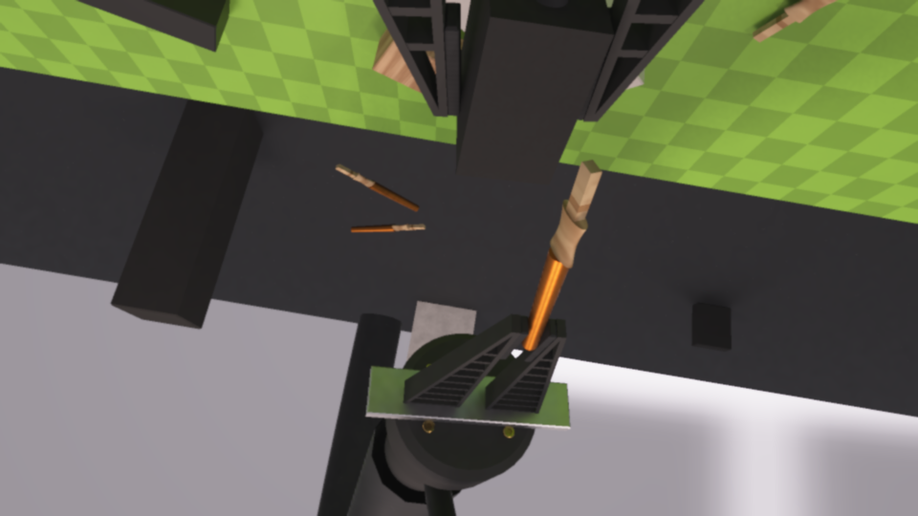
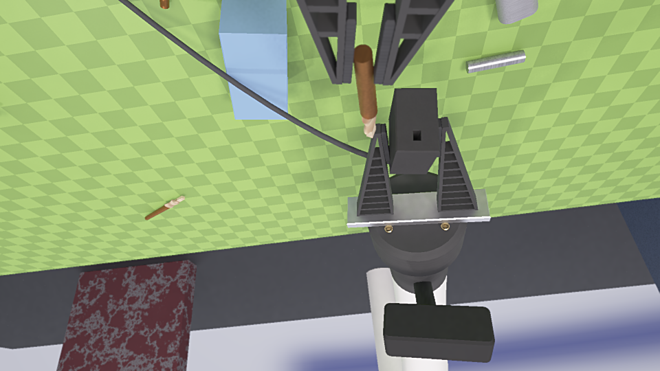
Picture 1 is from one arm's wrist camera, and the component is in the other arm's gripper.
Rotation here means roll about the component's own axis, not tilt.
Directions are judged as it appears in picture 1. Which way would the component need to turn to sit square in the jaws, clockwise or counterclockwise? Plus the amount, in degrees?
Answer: 19.3° clockwise

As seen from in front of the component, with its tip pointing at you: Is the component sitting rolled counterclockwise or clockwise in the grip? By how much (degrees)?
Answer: 19.3° counterclockwise

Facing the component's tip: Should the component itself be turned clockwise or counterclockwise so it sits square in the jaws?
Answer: Clockwise
